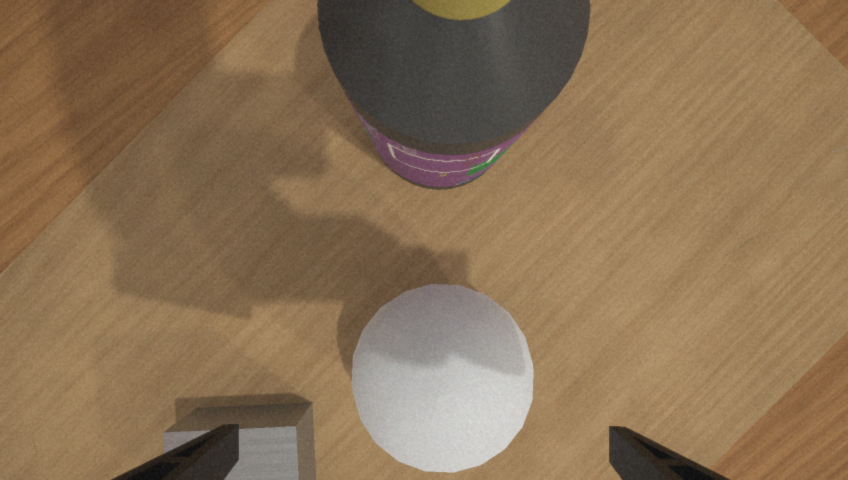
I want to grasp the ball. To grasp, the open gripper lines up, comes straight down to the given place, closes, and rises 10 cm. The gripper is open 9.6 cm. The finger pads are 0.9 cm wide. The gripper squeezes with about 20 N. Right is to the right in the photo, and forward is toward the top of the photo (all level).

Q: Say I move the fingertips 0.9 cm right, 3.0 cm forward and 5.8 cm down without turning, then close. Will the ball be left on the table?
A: Yes

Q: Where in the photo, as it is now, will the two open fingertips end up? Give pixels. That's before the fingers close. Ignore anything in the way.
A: (321, 298) and (574, 300)

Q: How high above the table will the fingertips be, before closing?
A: 5.0 cm
